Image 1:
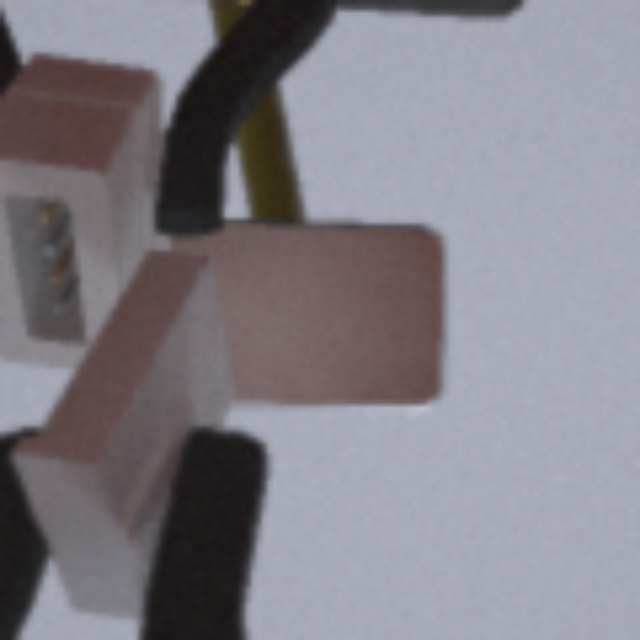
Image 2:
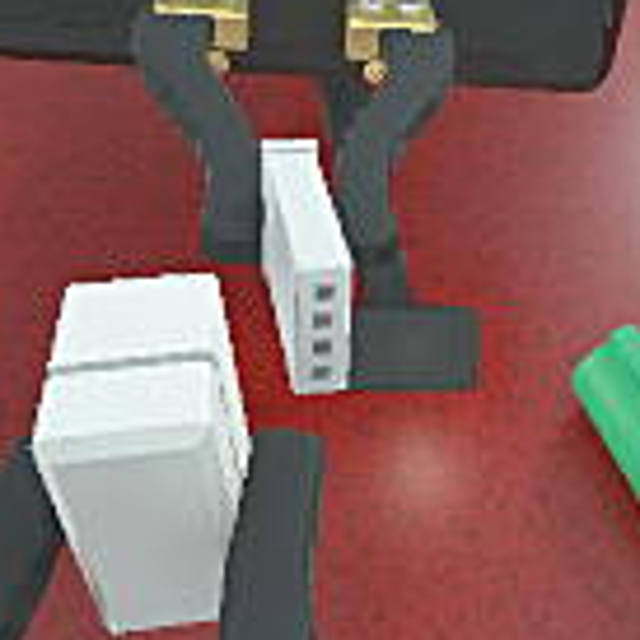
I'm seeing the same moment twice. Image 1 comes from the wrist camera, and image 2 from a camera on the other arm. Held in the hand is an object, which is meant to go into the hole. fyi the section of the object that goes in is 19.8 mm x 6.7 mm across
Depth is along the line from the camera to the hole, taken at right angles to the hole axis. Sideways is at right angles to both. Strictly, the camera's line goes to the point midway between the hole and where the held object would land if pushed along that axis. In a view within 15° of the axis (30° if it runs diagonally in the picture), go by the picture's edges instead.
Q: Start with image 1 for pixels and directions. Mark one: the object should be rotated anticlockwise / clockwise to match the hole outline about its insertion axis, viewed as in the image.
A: clockwise

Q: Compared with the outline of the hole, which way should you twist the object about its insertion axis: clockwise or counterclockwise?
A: Twist it clockwise.

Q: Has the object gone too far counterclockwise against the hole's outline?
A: Yes

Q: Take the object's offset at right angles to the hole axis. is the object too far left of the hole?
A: no

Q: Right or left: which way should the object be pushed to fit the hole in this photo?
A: It should be pushed to the left.

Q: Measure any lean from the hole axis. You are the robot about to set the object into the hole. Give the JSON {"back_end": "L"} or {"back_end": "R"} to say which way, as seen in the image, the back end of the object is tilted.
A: {"back_end": "L"}

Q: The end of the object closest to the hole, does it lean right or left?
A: It leans right.

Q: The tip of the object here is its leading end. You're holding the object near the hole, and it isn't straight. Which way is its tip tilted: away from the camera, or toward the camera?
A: toward
